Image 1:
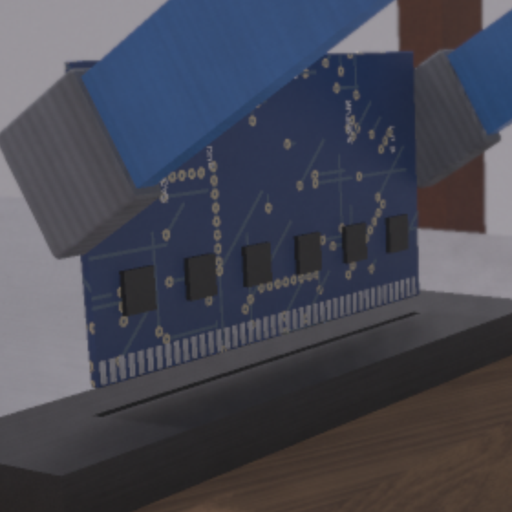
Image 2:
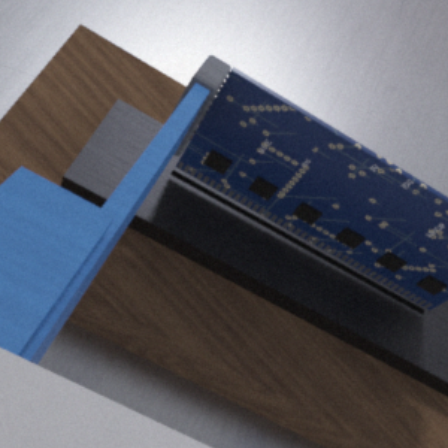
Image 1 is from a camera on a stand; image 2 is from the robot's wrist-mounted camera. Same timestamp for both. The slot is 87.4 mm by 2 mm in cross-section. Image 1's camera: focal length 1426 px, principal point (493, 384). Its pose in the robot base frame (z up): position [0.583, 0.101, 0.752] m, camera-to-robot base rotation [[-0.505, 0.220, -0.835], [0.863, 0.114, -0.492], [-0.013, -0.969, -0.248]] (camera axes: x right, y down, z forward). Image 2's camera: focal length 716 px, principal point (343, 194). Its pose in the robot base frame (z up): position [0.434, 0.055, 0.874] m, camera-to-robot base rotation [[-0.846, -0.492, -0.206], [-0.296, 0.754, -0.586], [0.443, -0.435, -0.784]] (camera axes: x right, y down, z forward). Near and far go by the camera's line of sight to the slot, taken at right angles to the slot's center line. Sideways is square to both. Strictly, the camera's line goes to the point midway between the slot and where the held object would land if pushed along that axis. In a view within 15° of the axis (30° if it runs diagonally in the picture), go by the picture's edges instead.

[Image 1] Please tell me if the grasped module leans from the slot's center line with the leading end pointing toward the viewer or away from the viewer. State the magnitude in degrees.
Toward, 1°

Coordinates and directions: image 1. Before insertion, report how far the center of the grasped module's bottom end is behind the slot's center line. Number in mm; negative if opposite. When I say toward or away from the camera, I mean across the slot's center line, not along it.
0

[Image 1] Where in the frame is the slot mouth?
(280, 356)

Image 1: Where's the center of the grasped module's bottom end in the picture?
(279, 334)

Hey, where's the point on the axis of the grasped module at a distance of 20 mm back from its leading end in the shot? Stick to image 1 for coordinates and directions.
(273, 220)

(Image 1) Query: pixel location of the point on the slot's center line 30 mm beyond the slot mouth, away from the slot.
(271, 185)

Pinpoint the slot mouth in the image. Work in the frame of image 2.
(303, 245)

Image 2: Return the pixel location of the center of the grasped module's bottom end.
(308, 239)

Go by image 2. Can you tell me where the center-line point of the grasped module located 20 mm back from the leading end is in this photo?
(339, 211)

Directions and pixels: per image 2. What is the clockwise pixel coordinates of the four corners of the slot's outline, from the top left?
(178, 172), (420, 307), (418, 312), (175, 177)

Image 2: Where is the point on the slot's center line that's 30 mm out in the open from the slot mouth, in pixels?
(348, 202)

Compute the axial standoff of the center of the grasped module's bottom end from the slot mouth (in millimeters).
4 mm

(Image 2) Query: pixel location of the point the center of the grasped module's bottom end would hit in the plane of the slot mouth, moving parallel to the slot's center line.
(303, 245)

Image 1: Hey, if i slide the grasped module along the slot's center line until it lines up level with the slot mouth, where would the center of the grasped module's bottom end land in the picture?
(280, 356)
